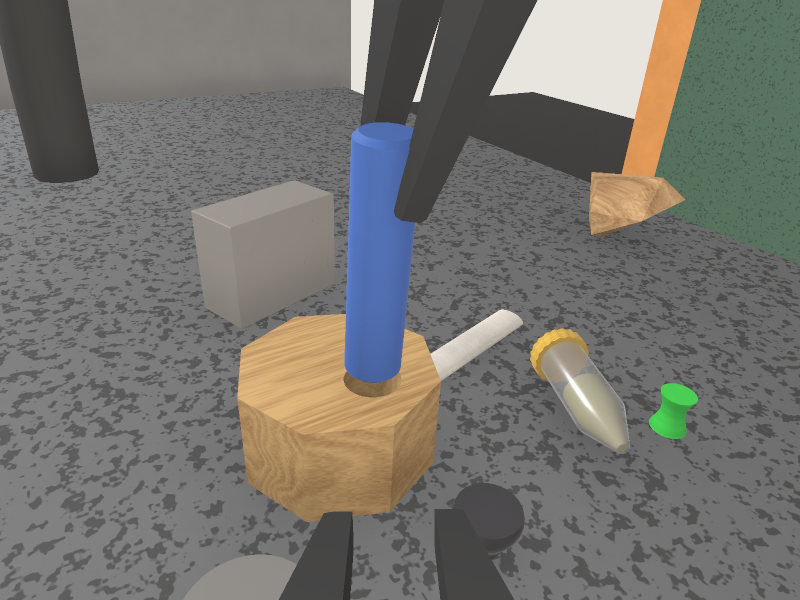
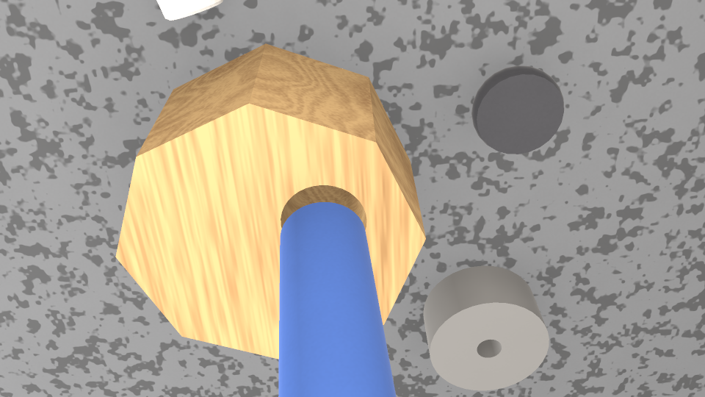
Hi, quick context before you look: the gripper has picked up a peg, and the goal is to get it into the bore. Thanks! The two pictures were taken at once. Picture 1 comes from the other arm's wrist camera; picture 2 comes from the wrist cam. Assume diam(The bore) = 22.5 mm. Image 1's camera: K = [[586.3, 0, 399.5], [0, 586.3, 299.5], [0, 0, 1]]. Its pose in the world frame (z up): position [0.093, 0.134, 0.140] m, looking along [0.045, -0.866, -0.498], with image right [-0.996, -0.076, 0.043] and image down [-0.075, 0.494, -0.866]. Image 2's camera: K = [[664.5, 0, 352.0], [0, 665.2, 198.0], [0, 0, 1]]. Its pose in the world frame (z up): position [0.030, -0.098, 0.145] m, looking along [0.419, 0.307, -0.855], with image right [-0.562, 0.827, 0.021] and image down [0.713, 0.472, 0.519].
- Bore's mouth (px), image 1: [372, 378]
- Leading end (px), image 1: [372, 367]
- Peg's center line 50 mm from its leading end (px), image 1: [379, 253]
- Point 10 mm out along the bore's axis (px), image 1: [373, 357]
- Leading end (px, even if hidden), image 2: [322, 234]
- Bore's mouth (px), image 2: [323, 222]
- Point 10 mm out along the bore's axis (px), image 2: [323, 244]
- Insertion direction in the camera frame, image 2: [-0.02, -0.52, 0.85]
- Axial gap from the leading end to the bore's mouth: 5.3 mm
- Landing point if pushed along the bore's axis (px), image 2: [323, 222]
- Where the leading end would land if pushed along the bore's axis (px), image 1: [372, 378]
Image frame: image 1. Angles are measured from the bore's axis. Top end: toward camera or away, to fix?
away
